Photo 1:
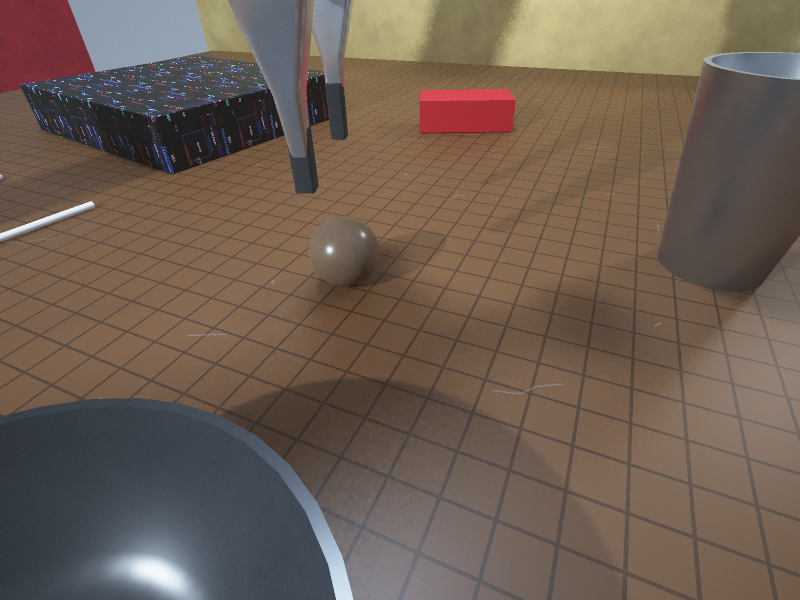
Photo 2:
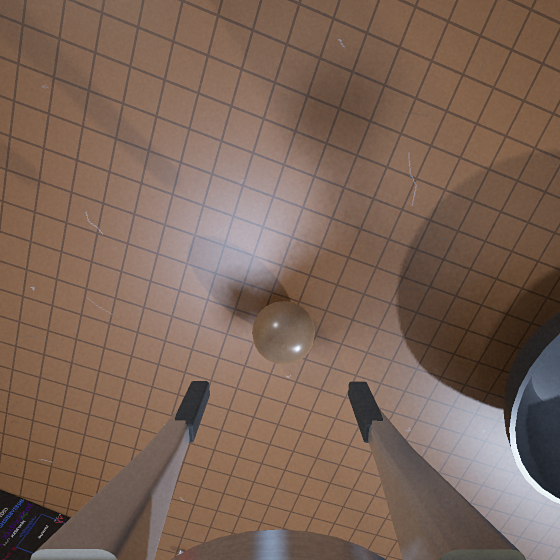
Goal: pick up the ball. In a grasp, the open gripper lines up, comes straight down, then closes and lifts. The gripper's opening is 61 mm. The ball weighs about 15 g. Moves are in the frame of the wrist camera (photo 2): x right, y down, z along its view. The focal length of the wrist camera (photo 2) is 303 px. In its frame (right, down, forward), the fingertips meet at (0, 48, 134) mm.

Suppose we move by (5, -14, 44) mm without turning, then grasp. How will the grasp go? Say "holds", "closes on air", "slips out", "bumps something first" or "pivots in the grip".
holds

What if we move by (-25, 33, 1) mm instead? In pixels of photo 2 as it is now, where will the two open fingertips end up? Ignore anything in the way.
(154, 462) and (290, 462)

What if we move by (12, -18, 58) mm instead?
(250, 326) and (346, 326)

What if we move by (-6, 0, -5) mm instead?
(193, 392) and (336, 392)

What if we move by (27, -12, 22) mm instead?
(273, 349) and (391, 349)
